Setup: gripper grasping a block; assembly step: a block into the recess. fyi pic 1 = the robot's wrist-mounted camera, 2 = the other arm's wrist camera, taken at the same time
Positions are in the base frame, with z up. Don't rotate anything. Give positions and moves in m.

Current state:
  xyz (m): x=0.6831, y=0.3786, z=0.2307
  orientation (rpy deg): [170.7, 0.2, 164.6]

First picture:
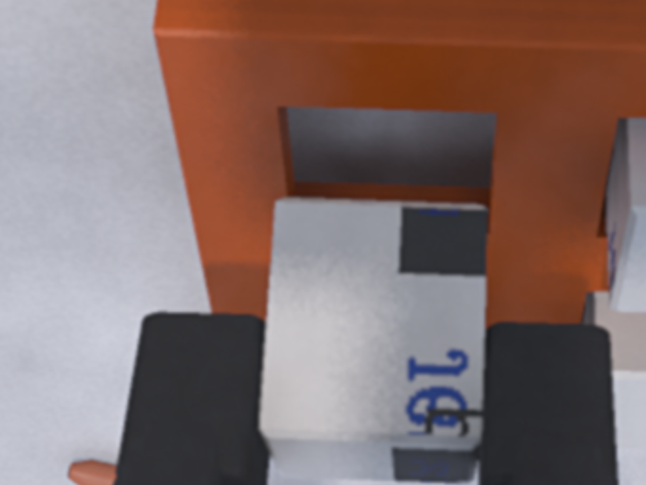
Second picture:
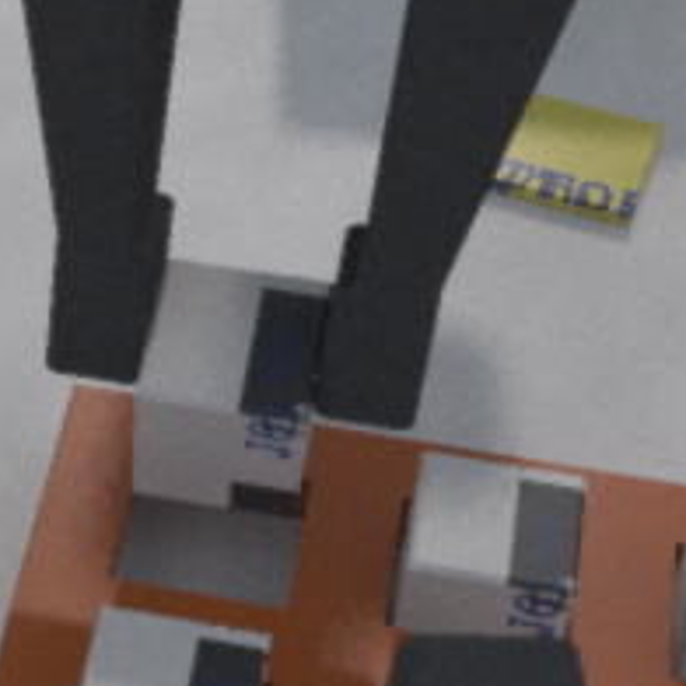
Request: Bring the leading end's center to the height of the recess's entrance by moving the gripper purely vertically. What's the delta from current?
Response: x=0.0000, y=0.0000, z=-0.0094
